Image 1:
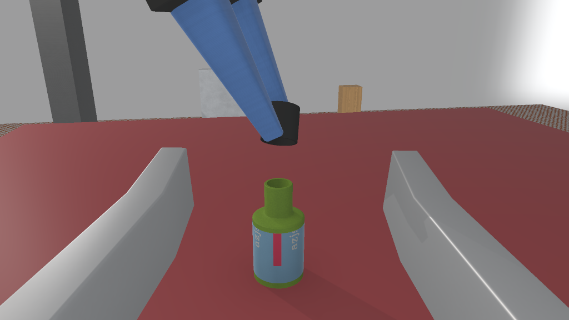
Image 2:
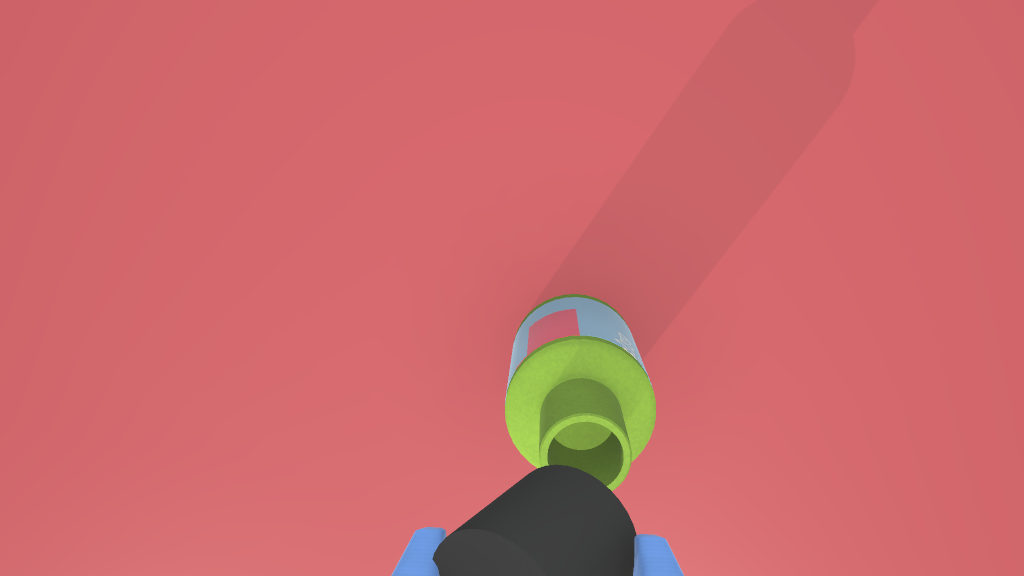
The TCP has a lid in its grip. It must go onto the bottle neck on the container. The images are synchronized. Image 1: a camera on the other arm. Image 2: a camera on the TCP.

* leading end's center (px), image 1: (278, 141)
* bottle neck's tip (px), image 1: (278, 183)
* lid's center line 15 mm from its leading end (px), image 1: (280, 118)
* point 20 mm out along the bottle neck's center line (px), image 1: (278, 152)
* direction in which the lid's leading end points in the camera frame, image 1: [-0.08, 0.98, -0.19]
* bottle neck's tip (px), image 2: (585, 457)
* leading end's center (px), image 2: (573, 531)
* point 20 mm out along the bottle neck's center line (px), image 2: (591, 510)
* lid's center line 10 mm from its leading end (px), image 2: (540, 563)
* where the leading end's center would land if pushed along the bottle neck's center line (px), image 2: (568, 458)
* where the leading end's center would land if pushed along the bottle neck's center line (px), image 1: (278, 181)
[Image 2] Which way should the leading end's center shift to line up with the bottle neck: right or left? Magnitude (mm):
right, 3.3 mm
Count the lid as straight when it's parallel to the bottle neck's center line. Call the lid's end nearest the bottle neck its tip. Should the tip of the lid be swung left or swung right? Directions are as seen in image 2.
It should be swung left.
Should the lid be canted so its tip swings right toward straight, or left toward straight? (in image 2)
Left
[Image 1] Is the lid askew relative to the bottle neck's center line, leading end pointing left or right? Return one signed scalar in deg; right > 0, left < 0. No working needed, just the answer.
-5
